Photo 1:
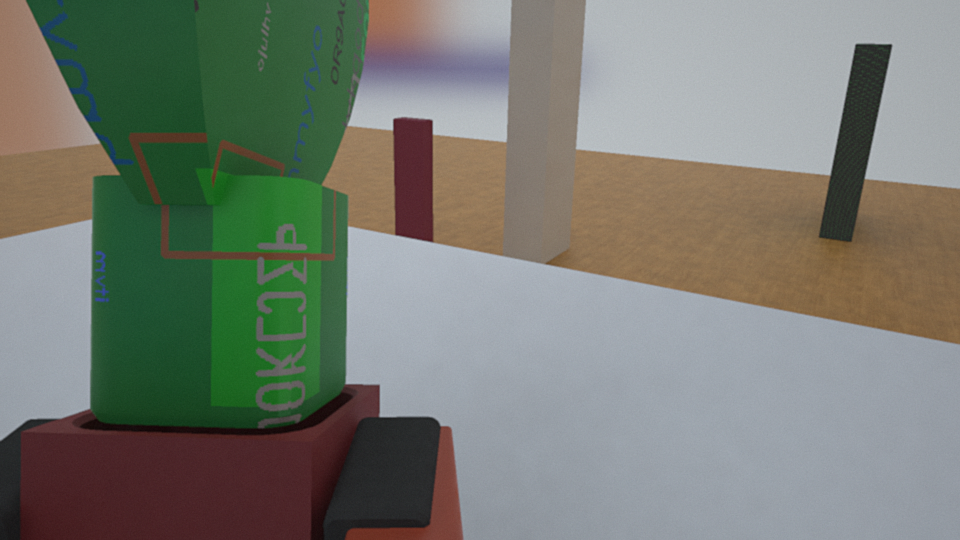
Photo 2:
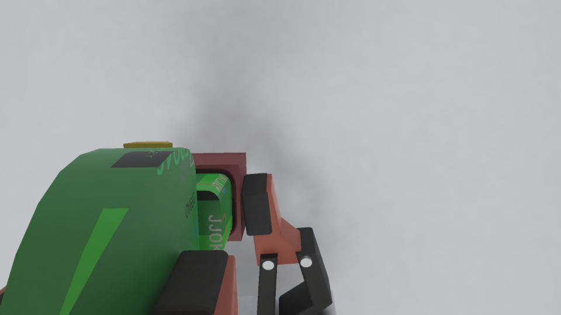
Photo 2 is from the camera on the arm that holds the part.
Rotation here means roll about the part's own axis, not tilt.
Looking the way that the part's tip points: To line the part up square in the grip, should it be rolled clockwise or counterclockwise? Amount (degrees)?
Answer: 0°
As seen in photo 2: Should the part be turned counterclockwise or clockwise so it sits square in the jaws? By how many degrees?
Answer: 0°
